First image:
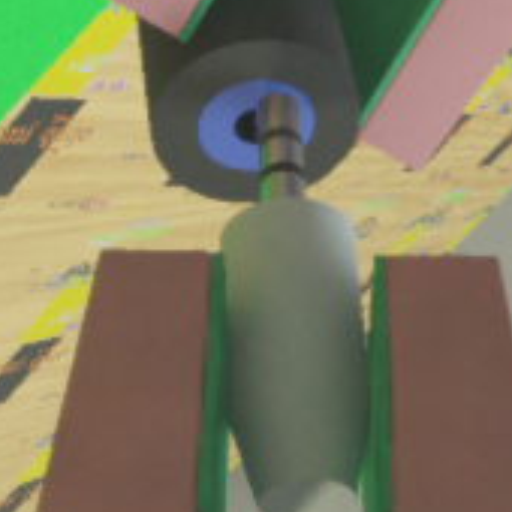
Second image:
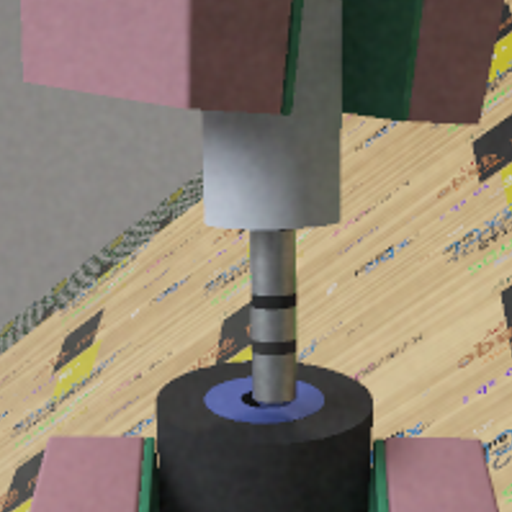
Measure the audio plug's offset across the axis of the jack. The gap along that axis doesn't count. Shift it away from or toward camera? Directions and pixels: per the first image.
Away
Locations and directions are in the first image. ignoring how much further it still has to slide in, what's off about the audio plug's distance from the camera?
it's too close
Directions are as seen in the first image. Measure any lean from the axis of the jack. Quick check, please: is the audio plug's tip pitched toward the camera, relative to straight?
Yes
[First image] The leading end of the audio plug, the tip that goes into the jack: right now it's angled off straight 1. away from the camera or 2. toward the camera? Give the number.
2
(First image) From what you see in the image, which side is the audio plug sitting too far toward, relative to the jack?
The right
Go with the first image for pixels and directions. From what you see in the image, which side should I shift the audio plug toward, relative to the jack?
The left
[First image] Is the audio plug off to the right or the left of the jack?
It's off to the right.
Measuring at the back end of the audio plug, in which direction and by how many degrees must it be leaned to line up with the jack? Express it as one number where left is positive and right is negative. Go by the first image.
-6°
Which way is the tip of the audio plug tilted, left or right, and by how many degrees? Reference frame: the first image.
Right, 6 degrees
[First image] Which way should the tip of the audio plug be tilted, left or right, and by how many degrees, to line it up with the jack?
Left, 6 degrees
